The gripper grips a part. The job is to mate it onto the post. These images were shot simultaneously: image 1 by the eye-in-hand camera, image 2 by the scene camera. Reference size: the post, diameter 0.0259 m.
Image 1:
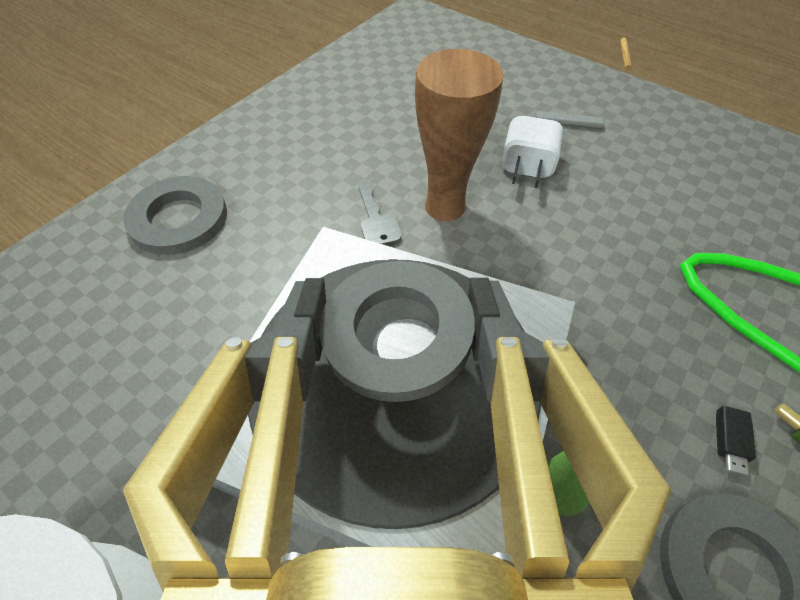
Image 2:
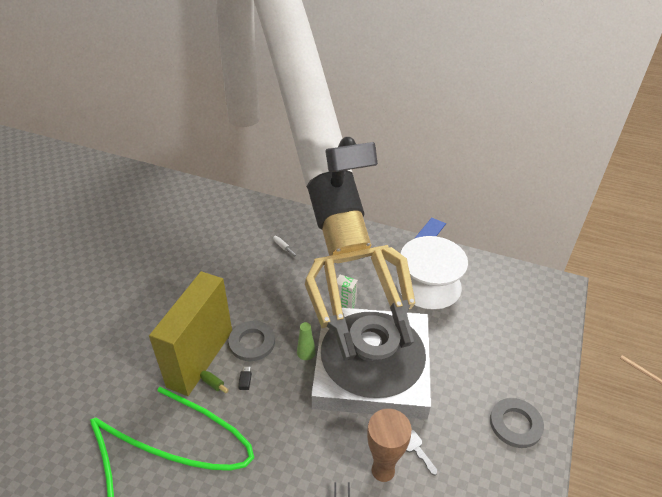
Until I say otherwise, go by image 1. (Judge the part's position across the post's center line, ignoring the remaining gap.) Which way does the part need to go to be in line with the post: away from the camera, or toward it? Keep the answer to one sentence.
It needs to go toward the camera.
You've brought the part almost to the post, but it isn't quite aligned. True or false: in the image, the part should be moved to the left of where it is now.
False
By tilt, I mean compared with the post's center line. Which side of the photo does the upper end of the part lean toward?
The left.
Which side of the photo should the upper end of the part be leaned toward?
The right.
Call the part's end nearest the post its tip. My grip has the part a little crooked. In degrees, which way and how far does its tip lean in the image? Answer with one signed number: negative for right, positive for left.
-4°
